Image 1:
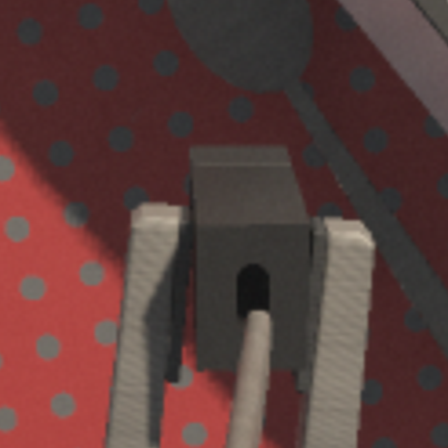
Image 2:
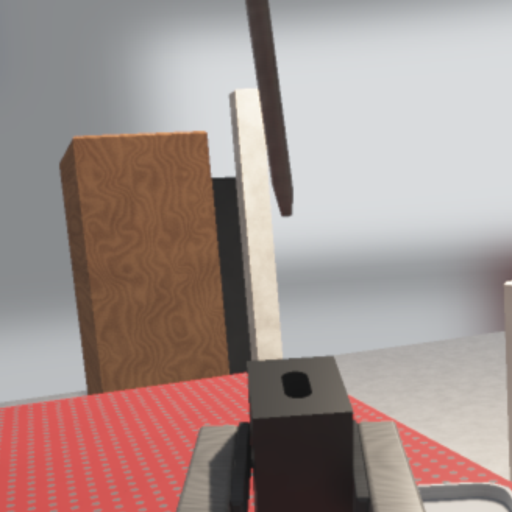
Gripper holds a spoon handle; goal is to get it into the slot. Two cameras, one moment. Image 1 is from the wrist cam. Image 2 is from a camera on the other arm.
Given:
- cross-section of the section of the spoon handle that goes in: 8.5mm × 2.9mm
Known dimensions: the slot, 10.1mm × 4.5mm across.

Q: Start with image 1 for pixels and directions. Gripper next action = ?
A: Tilt the spoon handle's rear end 7° right and 3° toward the camera, pivoting on its leading end. Shift the spoon handle 4.3 mm away from the camera. Then push it straight in.
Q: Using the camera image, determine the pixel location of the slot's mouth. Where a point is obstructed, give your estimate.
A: [252, 298]
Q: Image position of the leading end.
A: [260, 330]
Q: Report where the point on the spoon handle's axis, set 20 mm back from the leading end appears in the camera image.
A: [250, 395]
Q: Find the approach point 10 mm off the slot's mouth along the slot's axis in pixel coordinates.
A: [256, 320]
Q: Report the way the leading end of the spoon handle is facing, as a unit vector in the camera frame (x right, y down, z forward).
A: [0.08, -0.45, 0.89]
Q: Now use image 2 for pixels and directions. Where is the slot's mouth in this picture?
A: [296, 384]
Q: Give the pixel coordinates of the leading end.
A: [285, 212]
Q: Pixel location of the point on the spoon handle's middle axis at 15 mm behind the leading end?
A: [272, 114]
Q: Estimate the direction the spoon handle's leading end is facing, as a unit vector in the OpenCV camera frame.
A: [0.12, 0.88, 0.46]
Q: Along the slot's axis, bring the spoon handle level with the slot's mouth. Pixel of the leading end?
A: [290, 373]
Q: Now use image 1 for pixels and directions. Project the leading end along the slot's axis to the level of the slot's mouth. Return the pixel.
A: [249, 268]
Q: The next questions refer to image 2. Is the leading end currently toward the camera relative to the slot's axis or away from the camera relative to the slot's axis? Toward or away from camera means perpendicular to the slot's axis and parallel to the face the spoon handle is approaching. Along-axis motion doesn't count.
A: Away
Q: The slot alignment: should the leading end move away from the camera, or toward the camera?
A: Toward
